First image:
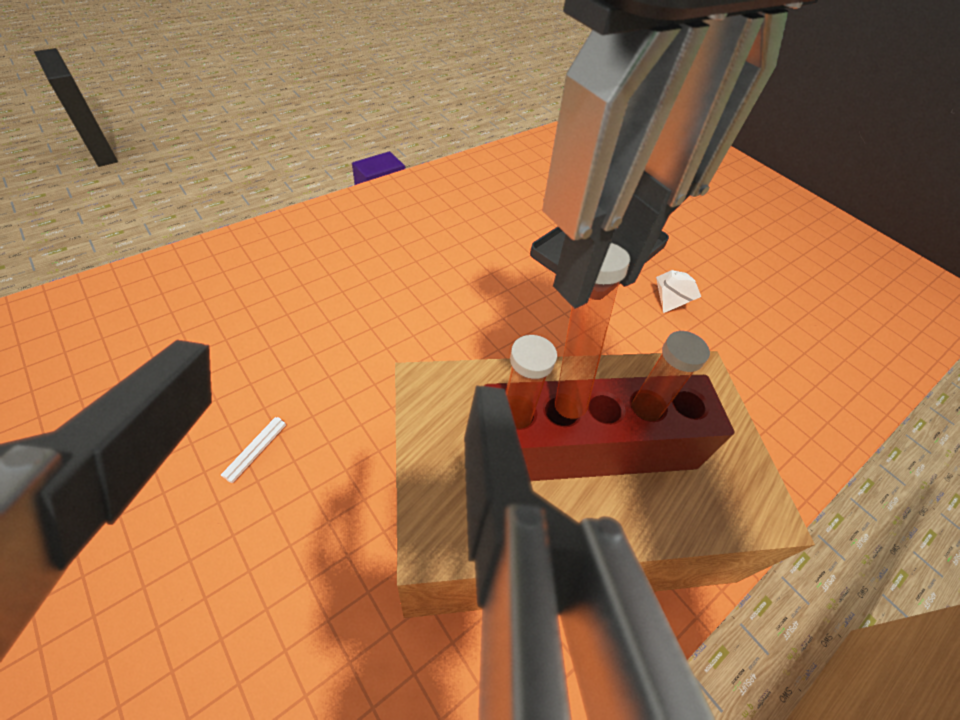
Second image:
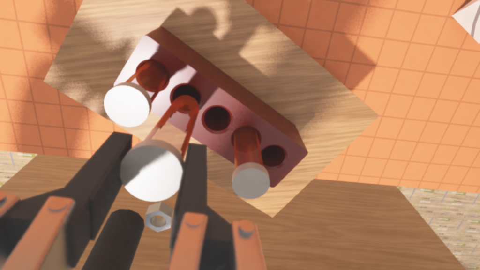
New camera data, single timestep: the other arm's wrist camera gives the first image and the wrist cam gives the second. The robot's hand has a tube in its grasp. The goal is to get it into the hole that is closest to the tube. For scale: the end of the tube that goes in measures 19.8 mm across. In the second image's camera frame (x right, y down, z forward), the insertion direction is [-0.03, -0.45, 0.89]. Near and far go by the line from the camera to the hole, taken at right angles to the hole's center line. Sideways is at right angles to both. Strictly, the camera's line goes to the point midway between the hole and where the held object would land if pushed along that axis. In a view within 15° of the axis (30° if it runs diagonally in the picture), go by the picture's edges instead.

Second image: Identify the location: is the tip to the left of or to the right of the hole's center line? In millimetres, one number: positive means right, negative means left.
2.1
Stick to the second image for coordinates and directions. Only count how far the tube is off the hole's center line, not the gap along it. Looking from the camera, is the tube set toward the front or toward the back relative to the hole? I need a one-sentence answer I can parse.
It is set toward the back.
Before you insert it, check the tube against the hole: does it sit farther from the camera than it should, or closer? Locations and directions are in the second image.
Farther
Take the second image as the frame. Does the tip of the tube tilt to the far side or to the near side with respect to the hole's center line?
far side
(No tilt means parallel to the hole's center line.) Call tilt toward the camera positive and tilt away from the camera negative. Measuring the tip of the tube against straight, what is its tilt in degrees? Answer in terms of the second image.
-8°
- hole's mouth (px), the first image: (562, 409)
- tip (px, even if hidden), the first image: (570, 406)
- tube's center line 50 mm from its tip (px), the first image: (583, 348)
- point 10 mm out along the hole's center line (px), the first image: (565, 401)
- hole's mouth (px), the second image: (186, 98)
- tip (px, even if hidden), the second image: (185, 108)
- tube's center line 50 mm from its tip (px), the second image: (175, 128)
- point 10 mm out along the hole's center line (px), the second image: (184, 103)
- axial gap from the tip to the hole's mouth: 8.5 mm
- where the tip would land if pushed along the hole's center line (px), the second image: (187, 104)
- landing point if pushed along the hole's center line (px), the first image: (567, 413)
